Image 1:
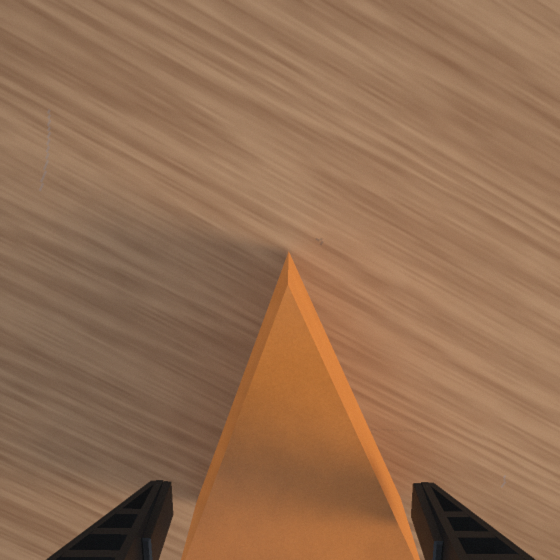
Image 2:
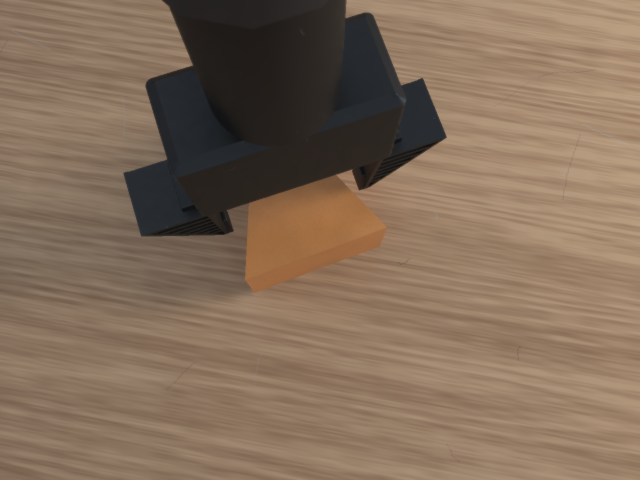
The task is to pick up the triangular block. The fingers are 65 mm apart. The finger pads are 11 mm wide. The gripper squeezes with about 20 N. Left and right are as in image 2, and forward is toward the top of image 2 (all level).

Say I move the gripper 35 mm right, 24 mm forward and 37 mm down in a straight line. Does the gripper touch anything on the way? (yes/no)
yes
